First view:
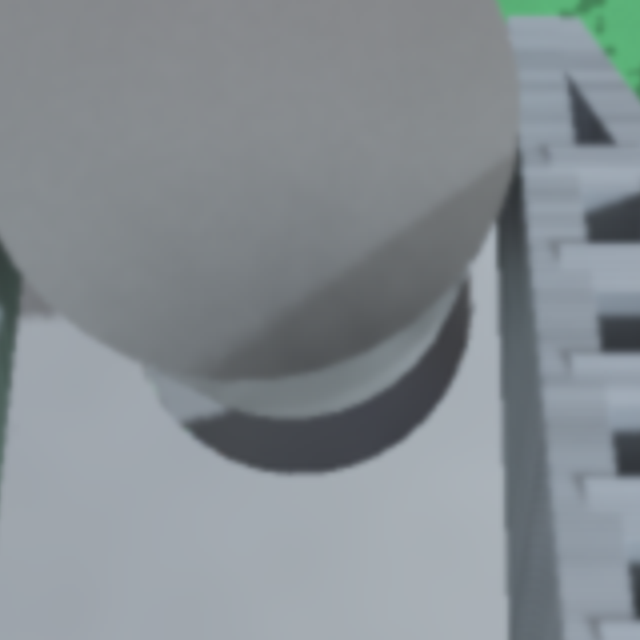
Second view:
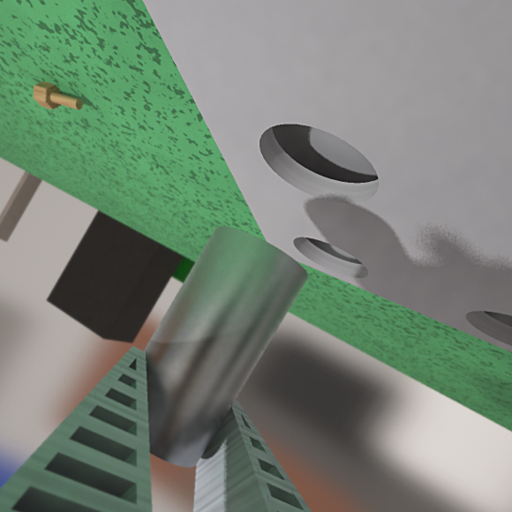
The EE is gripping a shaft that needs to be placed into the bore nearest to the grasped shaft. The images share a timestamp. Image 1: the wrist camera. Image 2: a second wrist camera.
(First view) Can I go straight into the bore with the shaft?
Yes. It's lined up and straight, so guide it straight in.
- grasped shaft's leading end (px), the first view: x=290, y=245
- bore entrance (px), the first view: x=301, y=300
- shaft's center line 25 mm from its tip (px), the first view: x=277, y=203
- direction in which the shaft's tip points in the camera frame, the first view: [-0.02, 0.19, 0.98]
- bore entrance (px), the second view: x=315, y=167
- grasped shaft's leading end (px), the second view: x=260, y=253
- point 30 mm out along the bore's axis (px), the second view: x=261, y=257
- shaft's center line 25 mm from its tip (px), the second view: x=216, y=327
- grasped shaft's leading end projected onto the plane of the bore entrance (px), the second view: x=310, y=168
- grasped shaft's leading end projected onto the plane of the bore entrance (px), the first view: x=301, y=281
